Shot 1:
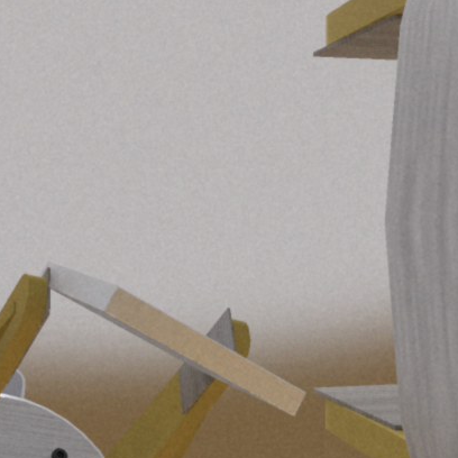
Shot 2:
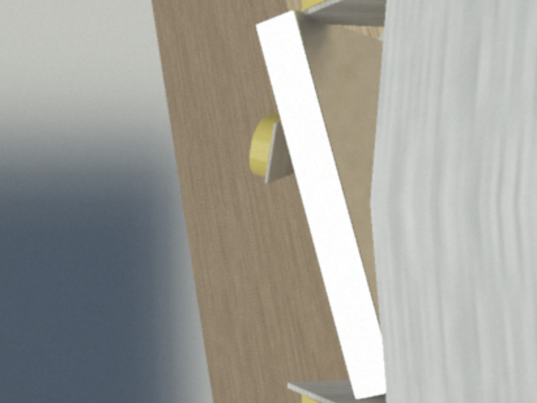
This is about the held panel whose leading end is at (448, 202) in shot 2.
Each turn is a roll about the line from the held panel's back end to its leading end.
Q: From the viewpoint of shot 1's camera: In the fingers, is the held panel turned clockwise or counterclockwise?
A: Clockwise

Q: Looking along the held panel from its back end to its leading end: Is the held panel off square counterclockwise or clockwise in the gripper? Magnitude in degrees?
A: Counterclockwise, 16.0 degrees

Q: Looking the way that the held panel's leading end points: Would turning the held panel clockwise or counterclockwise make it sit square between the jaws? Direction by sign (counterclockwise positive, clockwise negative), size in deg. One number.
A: -16.0

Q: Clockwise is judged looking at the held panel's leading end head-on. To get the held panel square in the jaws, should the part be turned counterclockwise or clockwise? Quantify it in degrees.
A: Counterclockwise, 16.0 degrees
